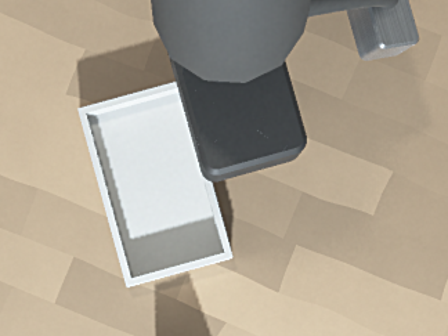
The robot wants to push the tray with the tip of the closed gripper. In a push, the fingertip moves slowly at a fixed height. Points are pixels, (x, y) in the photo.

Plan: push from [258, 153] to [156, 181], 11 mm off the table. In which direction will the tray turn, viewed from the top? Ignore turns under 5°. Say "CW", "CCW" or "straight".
straight

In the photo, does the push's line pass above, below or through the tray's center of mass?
Through it

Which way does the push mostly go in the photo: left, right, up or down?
left
